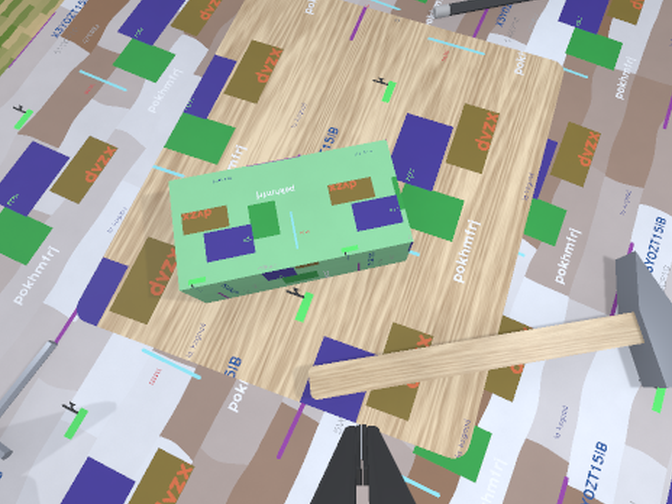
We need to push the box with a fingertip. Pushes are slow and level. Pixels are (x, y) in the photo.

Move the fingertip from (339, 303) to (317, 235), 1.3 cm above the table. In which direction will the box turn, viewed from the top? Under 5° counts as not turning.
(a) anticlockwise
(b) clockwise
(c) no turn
a
